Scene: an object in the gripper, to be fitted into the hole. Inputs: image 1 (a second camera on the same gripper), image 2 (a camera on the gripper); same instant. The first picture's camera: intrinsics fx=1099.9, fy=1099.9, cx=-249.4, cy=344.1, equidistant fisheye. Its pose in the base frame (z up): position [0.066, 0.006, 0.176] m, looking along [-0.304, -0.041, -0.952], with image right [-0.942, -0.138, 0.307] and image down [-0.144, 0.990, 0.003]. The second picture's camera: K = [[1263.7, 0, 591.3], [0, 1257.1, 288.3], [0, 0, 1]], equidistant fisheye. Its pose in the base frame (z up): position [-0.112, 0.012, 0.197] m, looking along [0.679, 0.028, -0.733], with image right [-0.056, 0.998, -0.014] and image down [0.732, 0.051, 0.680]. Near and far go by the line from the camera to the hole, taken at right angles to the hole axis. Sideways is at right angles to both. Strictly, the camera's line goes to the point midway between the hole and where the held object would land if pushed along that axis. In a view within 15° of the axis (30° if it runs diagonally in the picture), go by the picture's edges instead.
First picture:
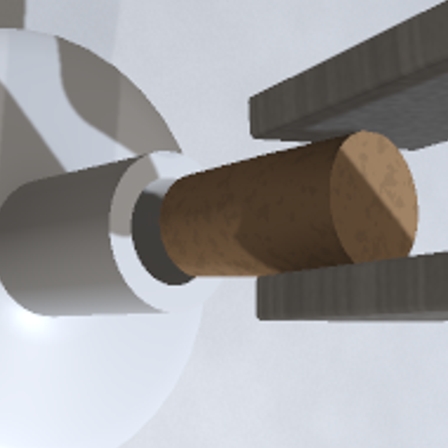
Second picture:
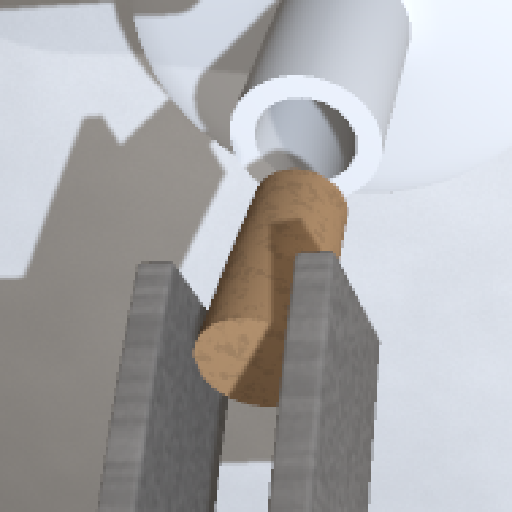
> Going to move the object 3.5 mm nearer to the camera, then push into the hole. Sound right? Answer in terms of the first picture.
No. That move goes the wrong way. Shift the object 3.5 mm further from the camera. Then push it straight in.
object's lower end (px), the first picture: (198, 225)
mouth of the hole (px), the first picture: (173, 231)
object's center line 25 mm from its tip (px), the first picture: (363, 204)
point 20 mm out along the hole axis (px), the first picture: (288, 216)
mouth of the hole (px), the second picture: (305, 140)
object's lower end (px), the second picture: (300, 206)
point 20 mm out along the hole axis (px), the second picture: (273, 244)
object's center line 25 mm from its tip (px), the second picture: (258, 353)
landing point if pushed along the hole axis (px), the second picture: (313, 162)
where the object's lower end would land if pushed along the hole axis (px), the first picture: (150, 232)
